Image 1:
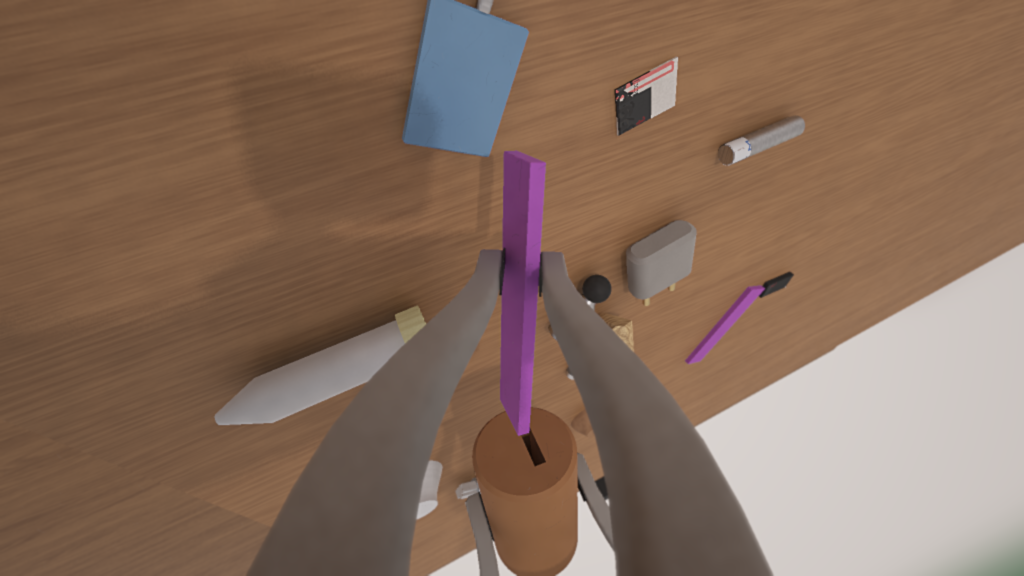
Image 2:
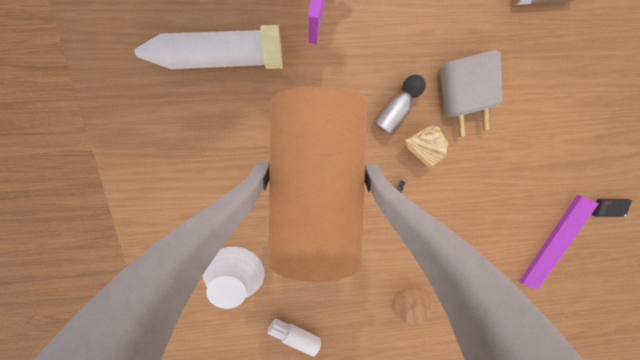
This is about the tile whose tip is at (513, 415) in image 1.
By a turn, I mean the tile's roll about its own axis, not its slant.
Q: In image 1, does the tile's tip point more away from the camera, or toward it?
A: away
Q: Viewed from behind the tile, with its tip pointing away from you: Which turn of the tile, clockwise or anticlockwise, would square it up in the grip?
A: clockwise
